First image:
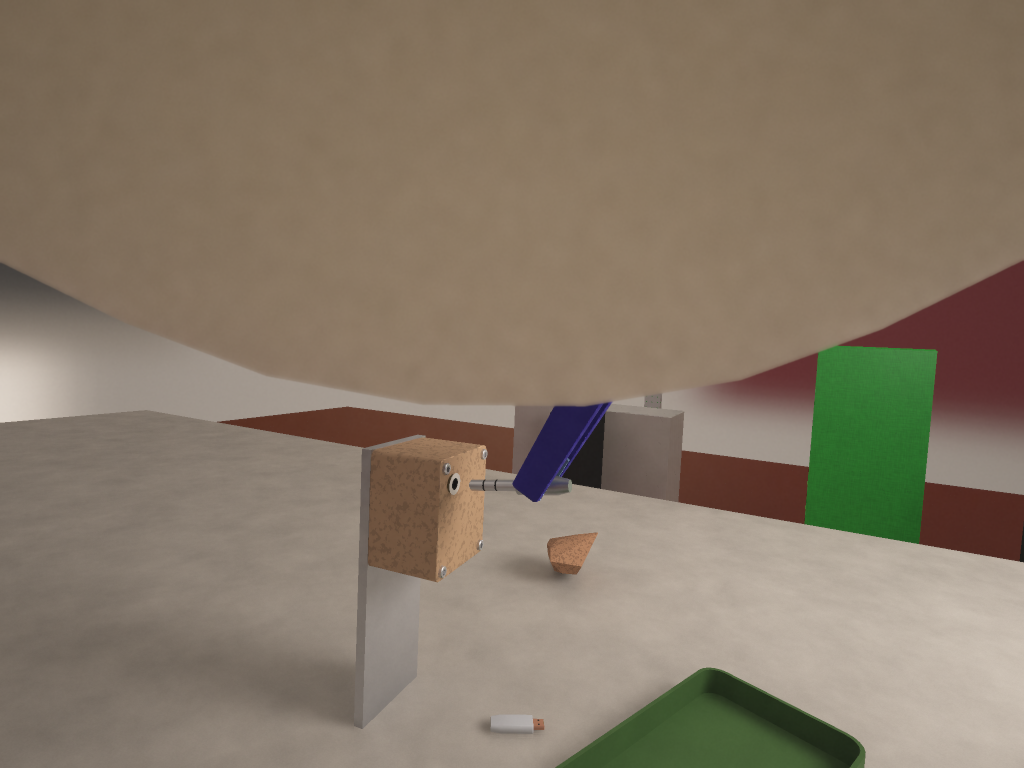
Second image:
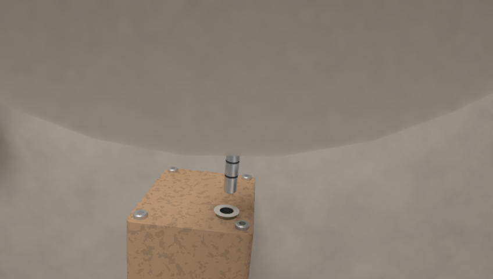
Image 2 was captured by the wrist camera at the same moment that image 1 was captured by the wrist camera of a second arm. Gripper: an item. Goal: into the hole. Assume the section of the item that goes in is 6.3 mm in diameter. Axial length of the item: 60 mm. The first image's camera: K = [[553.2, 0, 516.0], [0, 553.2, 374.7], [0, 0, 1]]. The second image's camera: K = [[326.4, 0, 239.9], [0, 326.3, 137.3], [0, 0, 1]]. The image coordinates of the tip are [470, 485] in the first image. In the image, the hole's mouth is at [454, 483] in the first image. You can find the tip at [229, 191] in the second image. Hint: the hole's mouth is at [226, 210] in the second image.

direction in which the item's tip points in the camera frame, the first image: [-0.91, 0.07, 0.40]
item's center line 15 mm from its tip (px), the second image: [232, 163]

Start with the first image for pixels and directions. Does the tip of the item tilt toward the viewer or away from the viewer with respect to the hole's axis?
away
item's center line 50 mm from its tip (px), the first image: [552, 485]
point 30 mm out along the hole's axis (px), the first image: [501, 491]
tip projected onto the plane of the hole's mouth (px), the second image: [228, 211]

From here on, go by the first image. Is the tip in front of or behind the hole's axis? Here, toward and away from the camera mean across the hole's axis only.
in front
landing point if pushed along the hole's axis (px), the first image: [454, 482]

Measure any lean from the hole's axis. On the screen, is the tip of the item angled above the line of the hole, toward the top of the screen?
No

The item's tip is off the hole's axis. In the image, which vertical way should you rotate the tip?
Up
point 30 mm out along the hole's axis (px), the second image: [231, 152]

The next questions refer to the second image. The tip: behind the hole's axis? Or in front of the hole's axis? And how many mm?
in front, 1.1 mm

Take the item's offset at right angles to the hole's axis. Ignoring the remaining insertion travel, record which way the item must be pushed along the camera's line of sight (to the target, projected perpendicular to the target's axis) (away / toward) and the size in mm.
Away, 1.1 mm
